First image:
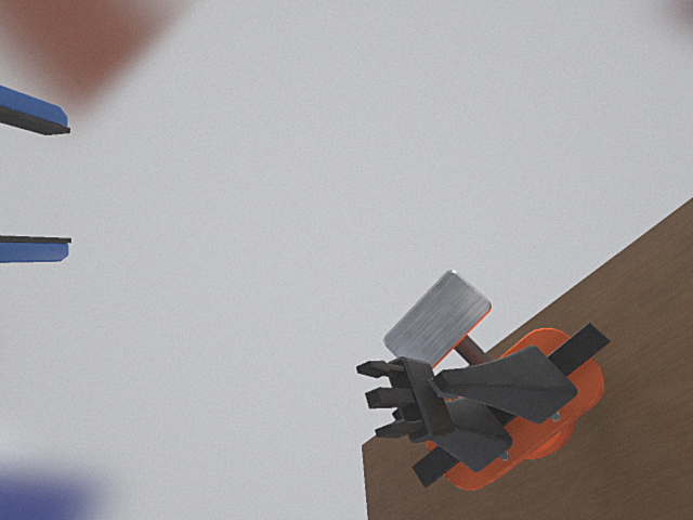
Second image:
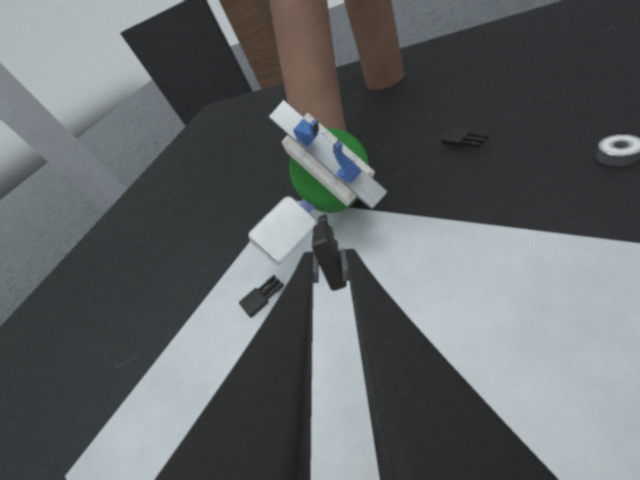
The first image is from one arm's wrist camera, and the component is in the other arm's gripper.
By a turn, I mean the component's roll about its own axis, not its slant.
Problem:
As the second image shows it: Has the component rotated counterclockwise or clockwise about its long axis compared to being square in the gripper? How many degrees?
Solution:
Counterclockwise, 18 degrees
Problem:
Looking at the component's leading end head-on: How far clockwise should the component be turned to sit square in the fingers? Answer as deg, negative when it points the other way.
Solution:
-18
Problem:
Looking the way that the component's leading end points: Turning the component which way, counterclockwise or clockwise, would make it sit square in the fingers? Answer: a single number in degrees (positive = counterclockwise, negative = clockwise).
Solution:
-18
